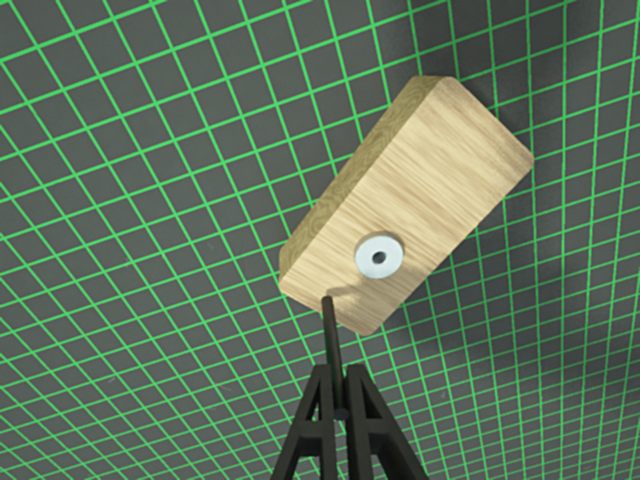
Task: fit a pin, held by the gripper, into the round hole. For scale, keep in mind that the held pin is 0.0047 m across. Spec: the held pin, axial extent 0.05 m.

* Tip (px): (327, 300)
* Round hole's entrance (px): (379, 258)
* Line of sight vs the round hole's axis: 33 degrees
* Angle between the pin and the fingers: 20 degrees
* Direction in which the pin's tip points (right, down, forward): [-0.05, -0.42, 0.91]
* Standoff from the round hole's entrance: 0.3 mm
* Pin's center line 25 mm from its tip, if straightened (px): (335, 346)
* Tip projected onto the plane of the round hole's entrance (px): (326, 300)
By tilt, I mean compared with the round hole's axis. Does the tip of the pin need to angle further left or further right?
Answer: Further left
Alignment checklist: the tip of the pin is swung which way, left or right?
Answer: right
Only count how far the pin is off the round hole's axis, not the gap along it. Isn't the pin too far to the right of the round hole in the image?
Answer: No
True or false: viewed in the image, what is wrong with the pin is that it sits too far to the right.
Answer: False
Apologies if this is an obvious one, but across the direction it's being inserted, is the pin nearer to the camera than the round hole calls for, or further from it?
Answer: further
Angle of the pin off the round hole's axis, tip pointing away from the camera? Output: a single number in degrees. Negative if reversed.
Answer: 2
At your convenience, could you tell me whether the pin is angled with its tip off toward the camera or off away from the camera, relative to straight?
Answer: Away
